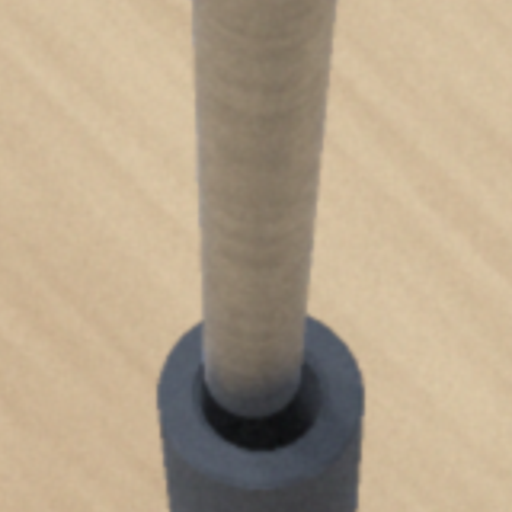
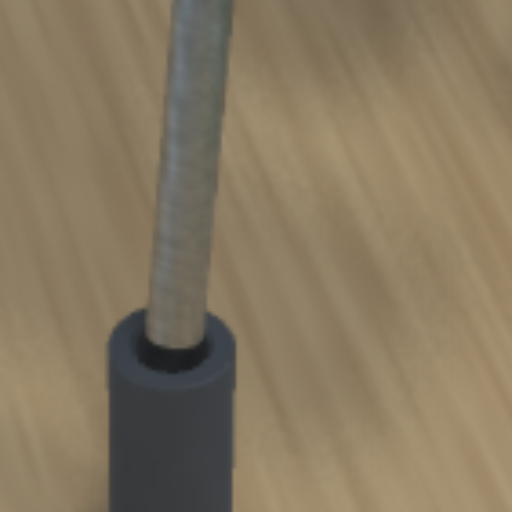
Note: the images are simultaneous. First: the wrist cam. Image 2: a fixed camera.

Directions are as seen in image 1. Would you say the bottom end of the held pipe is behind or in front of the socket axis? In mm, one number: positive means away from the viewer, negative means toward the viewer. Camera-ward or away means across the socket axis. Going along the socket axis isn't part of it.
0.4

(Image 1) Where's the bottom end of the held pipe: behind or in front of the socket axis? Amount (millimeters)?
behind, 0.4 mm

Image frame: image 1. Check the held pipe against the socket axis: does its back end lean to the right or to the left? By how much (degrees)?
right, 1°

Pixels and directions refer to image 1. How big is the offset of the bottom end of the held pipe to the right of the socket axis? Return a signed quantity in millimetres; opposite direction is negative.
-0.6

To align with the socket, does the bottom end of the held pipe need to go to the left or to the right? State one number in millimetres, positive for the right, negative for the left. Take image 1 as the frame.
0.6

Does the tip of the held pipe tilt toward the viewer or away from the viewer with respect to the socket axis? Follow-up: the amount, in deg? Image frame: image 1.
away, 12°

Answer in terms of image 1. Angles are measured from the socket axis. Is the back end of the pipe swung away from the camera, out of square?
No

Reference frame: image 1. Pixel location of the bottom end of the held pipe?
(252, 370)

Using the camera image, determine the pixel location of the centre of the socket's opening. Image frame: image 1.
(260, 392)

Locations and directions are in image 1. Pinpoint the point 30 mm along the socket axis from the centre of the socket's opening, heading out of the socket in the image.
(255, 144)

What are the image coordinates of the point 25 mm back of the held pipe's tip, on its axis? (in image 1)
(256, 235)

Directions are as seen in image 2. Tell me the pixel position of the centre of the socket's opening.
(171, 344)

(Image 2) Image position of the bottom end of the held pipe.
(174, 332)

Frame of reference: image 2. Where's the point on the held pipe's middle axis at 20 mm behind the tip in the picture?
(186, 190)

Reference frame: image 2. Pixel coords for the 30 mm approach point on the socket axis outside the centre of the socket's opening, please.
(172, 155)

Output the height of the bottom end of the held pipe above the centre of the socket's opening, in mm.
2.5 mm

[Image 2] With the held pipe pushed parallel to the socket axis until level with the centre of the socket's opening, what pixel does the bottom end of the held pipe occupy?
(174, 347)

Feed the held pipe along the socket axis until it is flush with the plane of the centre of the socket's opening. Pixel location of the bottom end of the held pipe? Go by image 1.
(253, 387)
